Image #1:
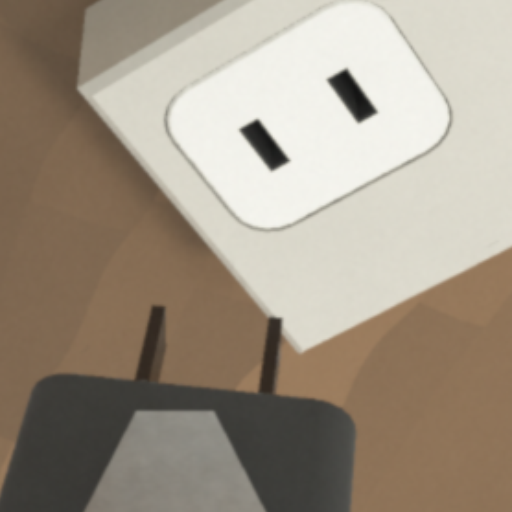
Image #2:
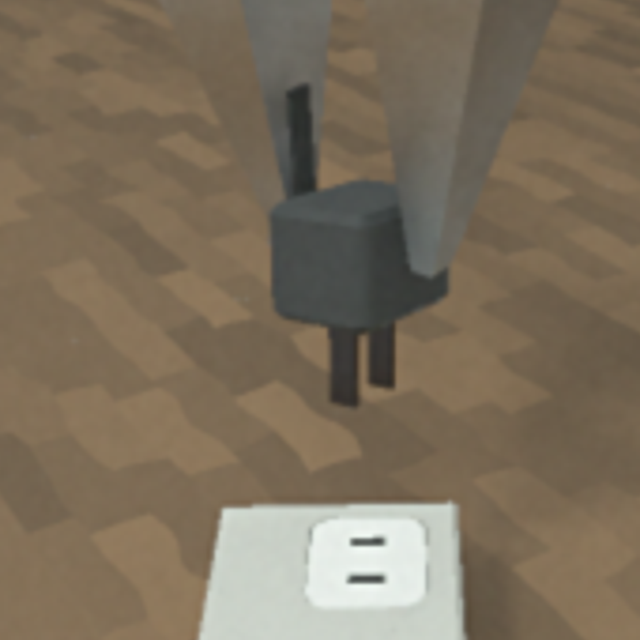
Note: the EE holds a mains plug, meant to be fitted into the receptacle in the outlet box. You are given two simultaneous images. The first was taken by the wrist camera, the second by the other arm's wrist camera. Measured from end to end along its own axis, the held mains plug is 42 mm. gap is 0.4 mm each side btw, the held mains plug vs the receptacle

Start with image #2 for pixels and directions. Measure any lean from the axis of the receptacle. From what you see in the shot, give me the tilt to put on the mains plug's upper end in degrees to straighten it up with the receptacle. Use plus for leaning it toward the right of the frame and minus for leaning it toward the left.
-1.7°

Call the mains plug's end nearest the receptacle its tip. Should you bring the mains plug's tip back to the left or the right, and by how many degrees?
The right, 1.7°

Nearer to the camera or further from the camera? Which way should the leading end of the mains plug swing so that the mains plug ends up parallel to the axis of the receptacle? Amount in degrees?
further, 9.4°

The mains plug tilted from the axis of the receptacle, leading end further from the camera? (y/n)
no

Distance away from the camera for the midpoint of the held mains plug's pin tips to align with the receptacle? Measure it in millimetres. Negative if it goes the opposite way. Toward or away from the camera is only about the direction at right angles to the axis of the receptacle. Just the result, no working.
-14

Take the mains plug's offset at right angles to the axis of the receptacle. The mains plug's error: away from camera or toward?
Away from the camera.

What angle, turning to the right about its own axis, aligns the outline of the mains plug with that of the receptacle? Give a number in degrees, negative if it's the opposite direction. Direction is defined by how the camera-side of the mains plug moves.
34.3

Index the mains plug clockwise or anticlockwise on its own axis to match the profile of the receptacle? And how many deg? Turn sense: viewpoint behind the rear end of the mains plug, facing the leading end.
anticlockwise, 34.3°

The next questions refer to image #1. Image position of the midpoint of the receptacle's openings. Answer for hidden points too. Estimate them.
[308, 121]

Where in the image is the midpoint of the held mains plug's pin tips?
[217, 329]

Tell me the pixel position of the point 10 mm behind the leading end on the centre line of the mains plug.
[205, 396]

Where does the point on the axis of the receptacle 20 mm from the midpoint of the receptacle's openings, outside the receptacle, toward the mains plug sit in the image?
[321, 214]

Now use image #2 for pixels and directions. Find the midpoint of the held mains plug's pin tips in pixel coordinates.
[363, 396]

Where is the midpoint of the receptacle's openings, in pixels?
[367, 559]

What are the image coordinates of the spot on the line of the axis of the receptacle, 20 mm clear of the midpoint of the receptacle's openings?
[363, 479]

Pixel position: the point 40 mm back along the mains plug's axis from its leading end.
[360, 204]

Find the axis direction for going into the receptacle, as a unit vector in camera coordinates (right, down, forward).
[0.03, 0.82, 0.58]

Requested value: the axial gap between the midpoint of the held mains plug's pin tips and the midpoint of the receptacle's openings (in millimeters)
31 mm

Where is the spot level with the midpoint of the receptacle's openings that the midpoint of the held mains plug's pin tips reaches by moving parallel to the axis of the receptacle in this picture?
[369, 520]

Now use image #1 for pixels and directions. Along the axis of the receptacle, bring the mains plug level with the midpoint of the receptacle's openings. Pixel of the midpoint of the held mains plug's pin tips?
[211, 174]

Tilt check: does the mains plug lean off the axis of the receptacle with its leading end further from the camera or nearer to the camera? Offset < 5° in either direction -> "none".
none

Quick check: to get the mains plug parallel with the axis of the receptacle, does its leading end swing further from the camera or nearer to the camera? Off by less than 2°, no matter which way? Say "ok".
further

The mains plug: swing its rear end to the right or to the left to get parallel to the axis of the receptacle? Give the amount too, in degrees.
right, 8.9°
